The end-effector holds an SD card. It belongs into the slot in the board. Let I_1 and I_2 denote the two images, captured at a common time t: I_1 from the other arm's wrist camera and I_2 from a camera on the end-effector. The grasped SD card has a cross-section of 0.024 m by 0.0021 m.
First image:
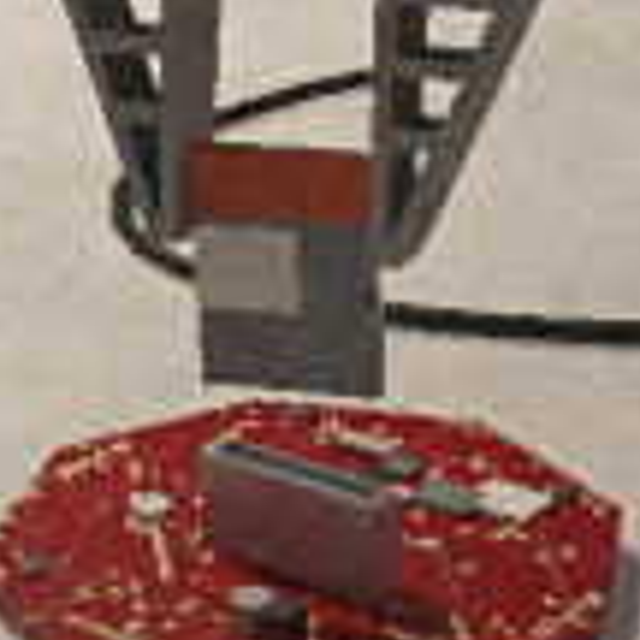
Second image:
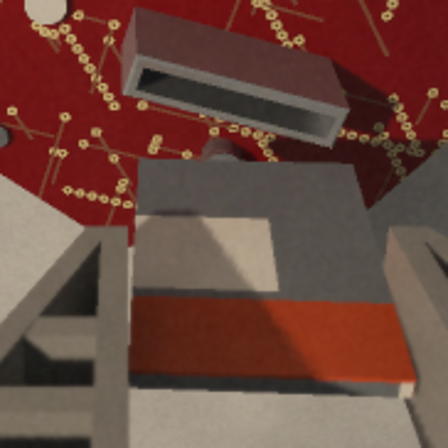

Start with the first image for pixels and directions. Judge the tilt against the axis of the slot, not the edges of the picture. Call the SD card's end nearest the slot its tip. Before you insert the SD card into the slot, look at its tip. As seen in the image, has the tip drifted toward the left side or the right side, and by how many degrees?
The right side, 2 degrees
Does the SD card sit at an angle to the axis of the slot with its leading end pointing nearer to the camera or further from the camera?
nearer
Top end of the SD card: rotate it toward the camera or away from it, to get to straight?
Toward
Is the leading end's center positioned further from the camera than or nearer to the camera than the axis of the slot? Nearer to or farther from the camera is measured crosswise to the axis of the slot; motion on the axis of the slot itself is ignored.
nearer
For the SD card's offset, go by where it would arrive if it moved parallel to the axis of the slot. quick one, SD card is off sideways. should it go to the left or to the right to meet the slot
to the right
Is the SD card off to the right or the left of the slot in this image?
The left
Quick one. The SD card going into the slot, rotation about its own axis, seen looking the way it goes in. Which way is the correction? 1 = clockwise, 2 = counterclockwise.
1
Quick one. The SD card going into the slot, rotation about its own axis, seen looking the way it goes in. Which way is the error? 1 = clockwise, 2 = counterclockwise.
2
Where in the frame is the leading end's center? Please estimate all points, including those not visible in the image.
[292, 389]
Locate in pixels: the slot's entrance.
[298, 469]
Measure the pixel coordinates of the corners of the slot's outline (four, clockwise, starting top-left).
[213, 450], [228, 441], [386, 490], [371, 500]
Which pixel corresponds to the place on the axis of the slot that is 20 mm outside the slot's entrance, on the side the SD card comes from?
[298, 327]
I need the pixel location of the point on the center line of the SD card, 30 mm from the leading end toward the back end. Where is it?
[283, 162]
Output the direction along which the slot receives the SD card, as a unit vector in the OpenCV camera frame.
[0.02, 0.87, 0.49]
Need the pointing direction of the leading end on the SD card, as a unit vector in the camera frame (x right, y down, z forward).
[0.05, 0.88, 0.47]
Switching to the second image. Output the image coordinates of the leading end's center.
[244, 167]
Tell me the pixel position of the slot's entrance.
[237, 103]
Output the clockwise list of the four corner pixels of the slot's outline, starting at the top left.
[143, 67], [336, 117], [326, 138], [135, 90]
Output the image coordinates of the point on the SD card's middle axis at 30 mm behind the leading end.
[268, 367]
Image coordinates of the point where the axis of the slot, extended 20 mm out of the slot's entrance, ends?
[256, 203]
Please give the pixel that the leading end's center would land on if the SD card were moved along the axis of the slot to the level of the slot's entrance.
[233, 112]
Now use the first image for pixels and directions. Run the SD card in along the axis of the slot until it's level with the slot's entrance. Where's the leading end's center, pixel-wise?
[292, 473]
